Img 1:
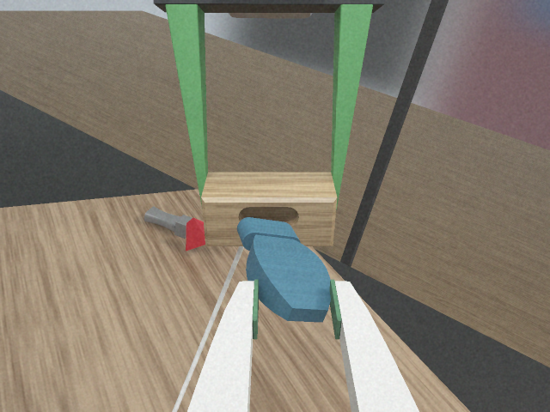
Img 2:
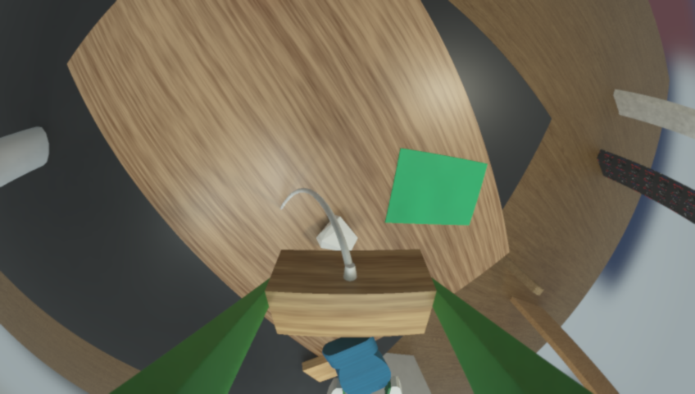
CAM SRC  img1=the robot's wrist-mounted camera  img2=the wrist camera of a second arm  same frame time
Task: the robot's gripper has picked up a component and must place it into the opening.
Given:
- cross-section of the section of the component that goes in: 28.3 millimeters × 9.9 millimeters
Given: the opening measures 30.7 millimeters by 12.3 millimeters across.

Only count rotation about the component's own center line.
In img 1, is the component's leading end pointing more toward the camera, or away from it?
away
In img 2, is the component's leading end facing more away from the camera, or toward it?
toward
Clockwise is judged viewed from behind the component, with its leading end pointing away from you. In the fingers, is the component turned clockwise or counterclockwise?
clockwise
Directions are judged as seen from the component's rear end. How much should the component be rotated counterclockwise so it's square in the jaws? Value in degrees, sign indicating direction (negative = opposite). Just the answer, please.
18
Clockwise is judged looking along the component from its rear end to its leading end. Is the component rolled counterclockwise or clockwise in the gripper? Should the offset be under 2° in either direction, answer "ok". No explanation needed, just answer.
clockwise
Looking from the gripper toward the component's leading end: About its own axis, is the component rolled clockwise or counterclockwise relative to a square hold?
clockwise
